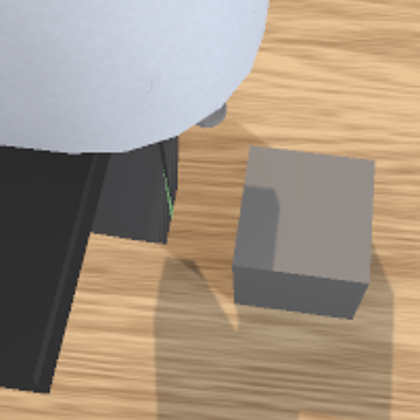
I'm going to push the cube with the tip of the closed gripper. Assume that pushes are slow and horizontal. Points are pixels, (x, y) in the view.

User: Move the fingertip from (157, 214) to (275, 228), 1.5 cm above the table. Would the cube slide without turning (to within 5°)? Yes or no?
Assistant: Yes

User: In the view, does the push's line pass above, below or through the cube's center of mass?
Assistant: Through it
